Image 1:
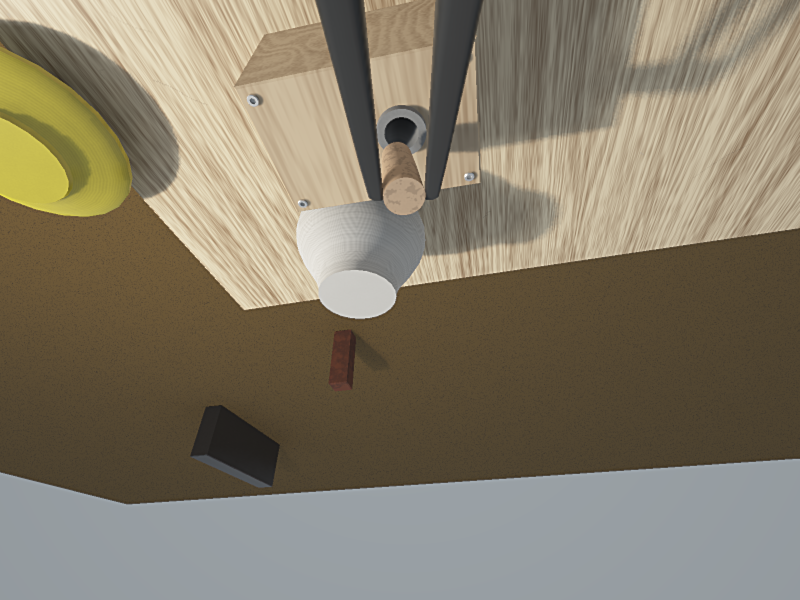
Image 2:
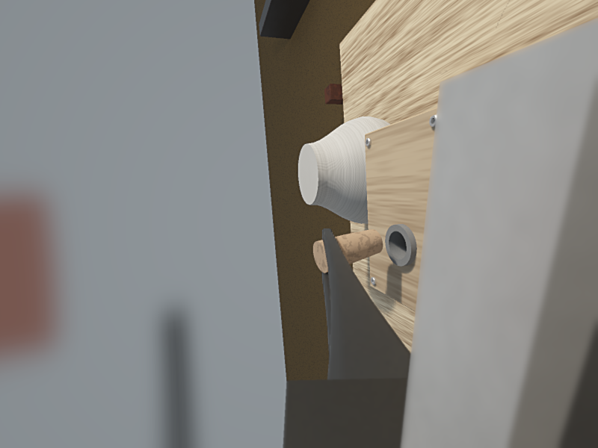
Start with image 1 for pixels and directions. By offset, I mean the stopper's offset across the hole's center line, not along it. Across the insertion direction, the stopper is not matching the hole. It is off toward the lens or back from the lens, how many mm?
Back from the lens, 4.1 mm.

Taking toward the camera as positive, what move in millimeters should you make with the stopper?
4.1 mm

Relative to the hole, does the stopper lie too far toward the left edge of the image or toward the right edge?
It lies too far toward the left edge.

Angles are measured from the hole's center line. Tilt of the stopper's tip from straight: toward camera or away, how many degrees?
Away, 6°

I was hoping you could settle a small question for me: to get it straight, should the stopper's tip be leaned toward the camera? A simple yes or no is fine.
Yes

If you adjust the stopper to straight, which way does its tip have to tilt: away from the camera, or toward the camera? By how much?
Toward the camera, 6 degrees

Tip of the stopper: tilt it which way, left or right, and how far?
5° to the right
